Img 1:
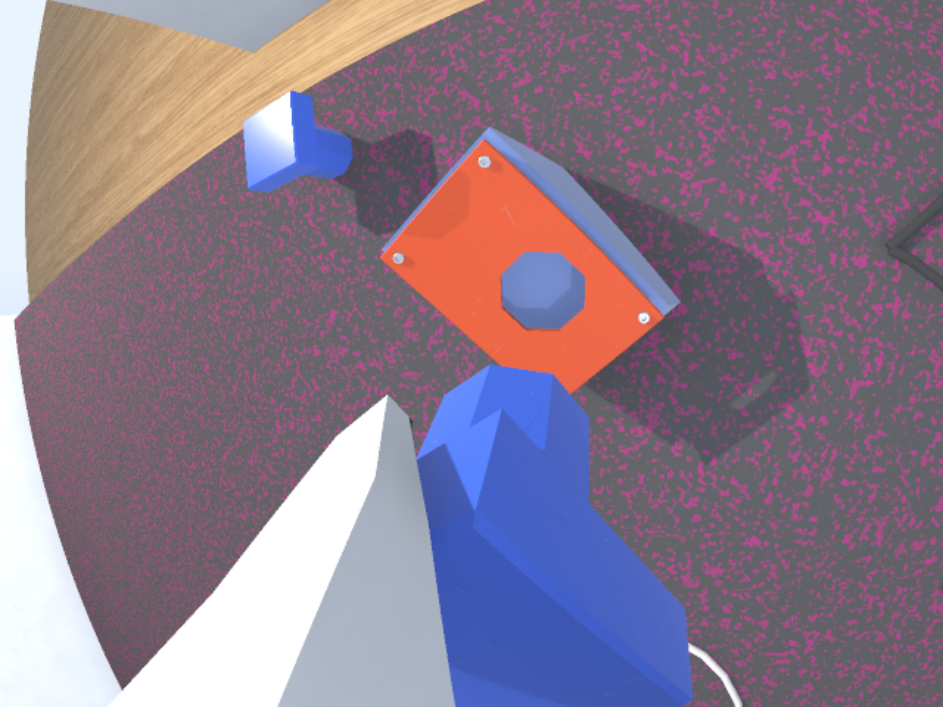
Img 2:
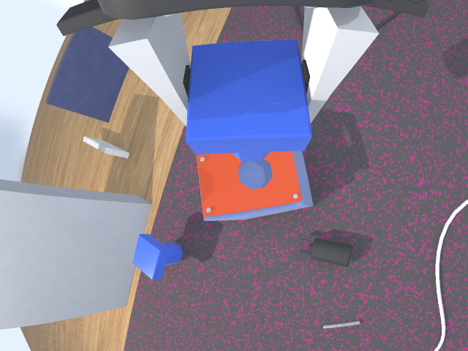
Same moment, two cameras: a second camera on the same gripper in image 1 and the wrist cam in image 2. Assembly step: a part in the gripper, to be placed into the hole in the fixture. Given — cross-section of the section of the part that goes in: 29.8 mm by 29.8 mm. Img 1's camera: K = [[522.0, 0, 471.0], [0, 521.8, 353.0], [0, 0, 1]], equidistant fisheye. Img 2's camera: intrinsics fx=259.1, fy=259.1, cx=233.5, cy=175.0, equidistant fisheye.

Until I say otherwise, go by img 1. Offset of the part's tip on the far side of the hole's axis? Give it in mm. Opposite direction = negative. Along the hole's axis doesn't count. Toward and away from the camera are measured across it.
-2
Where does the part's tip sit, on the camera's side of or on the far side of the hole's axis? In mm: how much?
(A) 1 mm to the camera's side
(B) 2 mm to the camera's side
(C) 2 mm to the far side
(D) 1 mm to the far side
B
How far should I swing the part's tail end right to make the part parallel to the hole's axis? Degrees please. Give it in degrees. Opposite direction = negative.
0.0
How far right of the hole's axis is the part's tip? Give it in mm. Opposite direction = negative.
-1
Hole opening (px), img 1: [542, 292]
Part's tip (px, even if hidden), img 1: [513, 427]
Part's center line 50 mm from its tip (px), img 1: [468, 631]
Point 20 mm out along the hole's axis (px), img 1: [538, 314]
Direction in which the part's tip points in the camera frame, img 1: [0.19, -0.45, 0.87]
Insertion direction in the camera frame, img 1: [0.19, -0.45, 0.87]
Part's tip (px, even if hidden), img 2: [250, 136]
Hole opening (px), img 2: [255, 172]
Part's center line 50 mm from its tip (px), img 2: [247, 93]
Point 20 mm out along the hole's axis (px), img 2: [255, 166]
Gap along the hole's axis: 86 mm
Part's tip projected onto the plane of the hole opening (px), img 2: [253, 171]
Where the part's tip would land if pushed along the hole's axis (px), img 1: [541, 287]
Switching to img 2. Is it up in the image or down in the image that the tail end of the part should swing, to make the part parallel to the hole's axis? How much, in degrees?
0.0 deg
